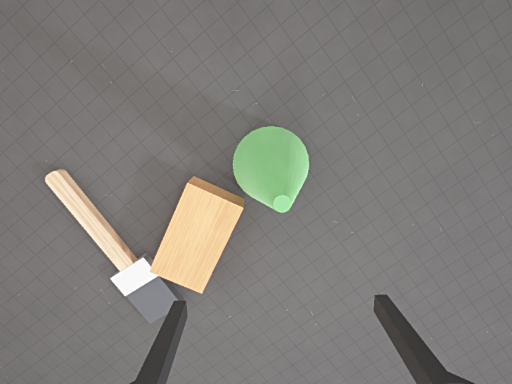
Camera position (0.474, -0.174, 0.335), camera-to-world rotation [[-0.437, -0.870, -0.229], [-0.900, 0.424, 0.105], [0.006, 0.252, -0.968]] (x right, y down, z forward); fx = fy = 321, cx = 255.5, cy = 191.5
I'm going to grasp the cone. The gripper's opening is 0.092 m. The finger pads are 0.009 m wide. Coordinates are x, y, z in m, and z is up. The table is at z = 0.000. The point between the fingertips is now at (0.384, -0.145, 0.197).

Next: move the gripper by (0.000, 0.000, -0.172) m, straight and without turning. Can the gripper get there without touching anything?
No.
